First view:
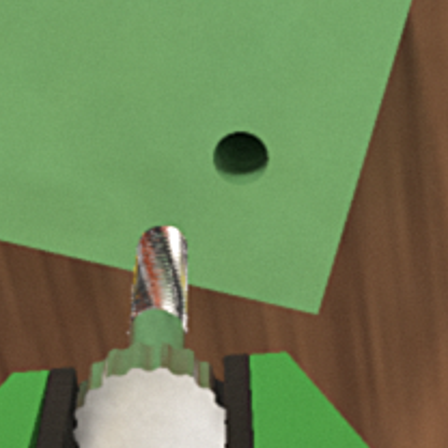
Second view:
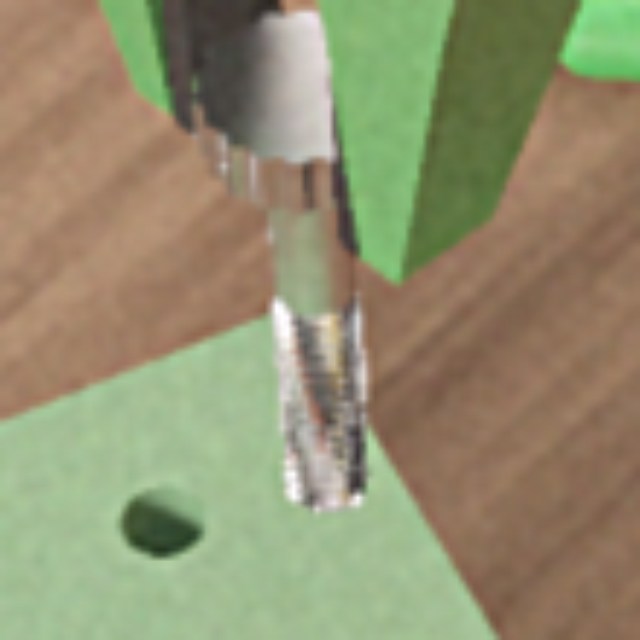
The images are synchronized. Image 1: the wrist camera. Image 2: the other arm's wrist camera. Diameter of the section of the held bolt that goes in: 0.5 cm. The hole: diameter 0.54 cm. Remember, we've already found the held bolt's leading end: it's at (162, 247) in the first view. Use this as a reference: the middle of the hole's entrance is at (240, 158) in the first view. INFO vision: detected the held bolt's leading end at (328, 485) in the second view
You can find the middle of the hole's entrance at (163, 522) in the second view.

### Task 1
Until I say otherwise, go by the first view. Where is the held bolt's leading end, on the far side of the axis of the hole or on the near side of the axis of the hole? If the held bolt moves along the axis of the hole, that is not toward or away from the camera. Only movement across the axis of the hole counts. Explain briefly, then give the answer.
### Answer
The first view: tip at (162, 247), hole at (240, 158)
The second view: tip at (328, 485), hole at (163, 522)
Let g be the gap along the axis, d the offset away from the first view's camera, and s the offset to the right in the first view
s ≈ -5.5 mm
In the first view it looks 9.5 mm out along the axis: 0.33 g + 0.94 d + 0.06 s = 9.5
In the second view it looks 1.1 mm out along the axis: 0.6 g + 0.27 d + 0.75 s = 1.1
Solving: g = 4.8 mm, d = 8.8 mm
Final answer: far side
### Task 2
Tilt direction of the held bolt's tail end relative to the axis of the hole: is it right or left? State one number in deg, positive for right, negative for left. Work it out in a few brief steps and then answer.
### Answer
Tip at (162, 247)
30 mm back along its center line: (152, 419)
If it were straight, that would be at (120, 400)
The difference has a component of 35.2 px right
At about 13.0 px/mm, that's 35.2 / 13.0 = 2.7 mm
Its tail end leans asin(2.7 / 30) = 5° that way, so its tip points left
Final answer: 5
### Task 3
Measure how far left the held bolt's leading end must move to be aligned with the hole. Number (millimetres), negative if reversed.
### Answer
-5.5
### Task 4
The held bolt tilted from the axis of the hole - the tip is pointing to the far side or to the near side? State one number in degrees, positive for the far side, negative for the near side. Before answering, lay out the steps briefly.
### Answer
If it were straight, the held bolt would be seen about 24° from end-on
It's seen about 26° from end-on
Its tail end leans 26 - 24 = 2° to the far side, so its tip points to the near side
Final answer: -2
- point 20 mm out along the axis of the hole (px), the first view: (227, 238)
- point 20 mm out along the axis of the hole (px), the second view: (139, 313)
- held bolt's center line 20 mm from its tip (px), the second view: (312, 244)
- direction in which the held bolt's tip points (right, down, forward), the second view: [0.04, 0.57, 0.82]
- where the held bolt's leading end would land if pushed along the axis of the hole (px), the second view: (331, 533)
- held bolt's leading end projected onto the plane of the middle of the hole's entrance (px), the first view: (167, 228)
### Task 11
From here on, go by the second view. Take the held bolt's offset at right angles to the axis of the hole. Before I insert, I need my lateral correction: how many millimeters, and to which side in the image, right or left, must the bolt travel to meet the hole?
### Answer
10.1 mm, left
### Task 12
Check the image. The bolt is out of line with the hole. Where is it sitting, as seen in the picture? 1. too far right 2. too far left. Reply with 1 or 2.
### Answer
1
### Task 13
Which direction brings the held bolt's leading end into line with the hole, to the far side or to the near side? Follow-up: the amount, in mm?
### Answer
2.0 mm to the far side
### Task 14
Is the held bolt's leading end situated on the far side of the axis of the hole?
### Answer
no
